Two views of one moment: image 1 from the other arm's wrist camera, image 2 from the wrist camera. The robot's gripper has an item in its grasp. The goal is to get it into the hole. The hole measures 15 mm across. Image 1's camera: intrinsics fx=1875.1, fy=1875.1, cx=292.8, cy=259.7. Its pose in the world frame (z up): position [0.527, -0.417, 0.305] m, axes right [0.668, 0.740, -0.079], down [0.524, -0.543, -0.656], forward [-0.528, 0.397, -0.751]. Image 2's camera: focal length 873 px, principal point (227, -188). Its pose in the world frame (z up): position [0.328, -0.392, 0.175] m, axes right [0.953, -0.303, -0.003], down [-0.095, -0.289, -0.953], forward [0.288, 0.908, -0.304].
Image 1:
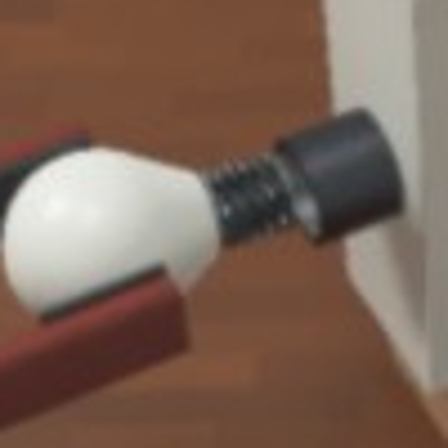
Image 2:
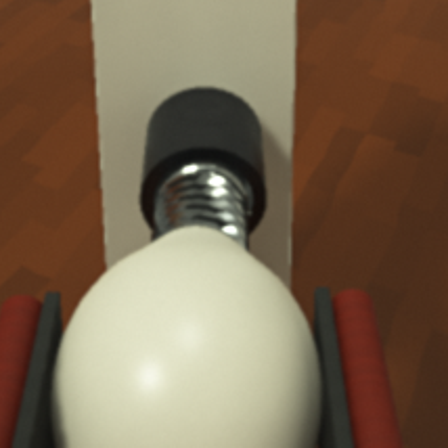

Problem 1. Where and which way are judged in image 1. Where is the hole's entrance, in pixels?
(299, 193)
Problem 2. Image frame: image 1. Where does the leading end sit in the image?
(283, 190)
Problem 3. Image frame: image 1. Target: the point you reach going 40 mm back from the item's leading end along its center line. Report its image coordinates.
(51, 260)
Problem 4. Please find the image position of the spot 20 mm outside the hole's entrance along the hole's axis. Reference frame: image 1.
(189, 237)
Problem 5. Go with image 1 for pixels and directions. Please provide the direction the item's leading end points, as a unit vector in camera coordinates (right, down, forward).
[0.92, -0.29, 0.25]
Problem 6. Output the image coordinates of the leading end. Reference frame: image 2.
(203, 202)
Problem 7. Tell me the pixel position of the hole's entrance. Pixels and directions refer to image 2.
(203, 200)
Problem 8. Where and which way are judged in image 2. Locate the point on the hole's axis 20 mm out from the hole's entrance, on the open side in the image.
(201, 311)
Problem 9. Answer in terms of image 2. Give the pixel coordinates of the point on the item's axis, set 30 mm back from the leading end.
(188, 373)
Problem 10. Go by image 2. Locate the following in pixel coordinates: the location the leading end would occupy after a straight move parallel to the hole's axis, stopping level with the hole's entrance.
(203, 188)
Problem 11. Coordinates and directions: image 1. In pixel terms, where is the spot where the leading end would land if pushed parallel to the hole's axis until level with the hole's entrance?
(298, 184)
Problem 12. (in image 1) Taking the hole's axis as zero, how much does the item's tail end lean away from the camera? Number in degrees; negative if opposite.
-1
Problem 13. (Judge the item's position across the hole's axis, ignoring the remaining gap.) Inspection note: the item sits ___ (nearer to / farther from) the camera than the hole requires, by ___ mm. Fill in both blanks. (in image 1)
Nearer to, 1.7 mm
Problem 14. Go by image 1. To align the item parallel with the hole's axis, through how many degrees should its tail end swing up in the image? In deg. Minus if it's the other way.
-5
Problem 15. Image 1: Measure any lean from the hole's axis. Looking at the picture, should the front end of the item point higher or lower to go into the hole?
higher
